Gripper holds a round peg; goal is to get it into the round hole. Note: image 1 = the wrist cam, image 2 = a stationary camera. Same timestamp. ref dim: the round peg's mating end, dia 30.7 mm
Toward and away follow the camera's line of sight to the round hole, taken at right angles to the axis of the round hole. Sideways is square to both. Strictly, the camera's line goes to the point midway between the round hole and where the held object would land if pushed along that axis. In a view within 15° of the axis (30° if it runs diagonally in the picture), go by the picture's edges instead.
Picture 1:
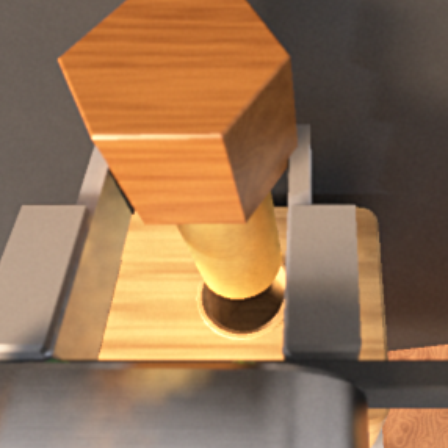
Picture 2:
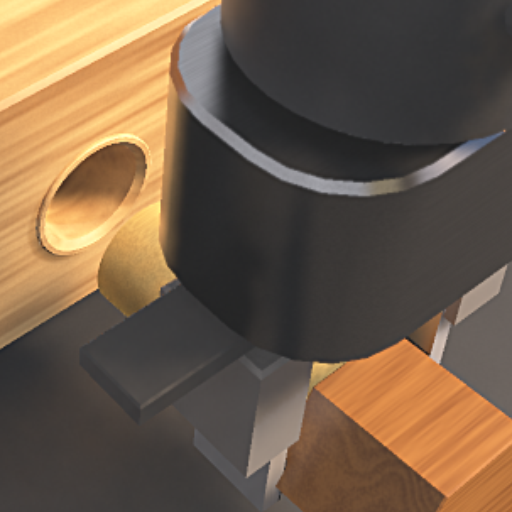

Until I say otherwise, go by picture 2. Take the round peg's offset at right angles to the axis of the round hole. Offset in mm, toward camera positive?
-3.9 mm
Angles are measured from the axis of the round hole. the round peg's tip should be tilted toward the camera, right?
yes
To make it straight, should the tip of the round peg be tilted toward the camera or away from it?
The tip should be tilted 2° toward the camera.
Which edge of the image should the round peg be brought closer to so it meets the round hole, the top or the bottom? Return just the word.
top
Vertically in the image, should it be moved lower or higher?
Higher
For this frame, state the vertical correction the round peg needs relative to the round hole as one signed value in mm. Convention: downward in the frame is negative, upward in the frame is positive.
+2.4 mm
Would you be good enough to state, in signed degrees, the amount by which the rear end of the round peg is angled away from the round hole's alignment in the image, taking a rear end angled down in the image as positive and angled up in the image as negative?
-2°
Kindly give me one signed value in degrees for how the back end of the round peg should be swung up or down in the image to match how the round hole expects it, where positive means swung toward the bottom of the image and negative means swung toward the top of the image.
+2°
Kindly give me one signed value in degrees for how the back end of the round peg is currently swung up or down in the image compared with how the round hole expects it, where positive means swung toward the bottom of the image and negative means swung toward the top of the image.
-2°
